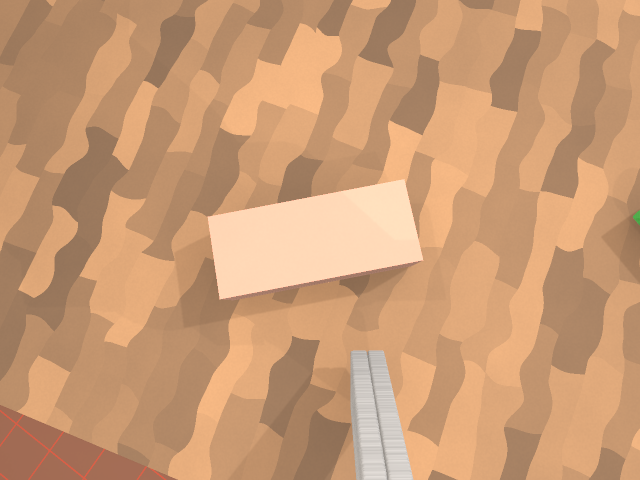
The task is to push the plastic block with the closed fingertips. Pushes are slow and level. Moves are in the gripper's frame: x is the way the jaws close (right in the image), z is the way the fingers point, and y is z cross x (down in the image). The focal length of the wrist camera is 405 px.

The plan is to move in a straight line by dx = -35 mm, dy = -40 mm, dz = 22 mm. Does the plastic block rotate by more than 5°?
Yes

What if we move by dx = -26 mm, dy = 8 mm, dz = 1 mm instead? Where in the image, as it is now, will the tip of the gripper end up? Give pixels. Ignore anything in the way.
(290, 396)
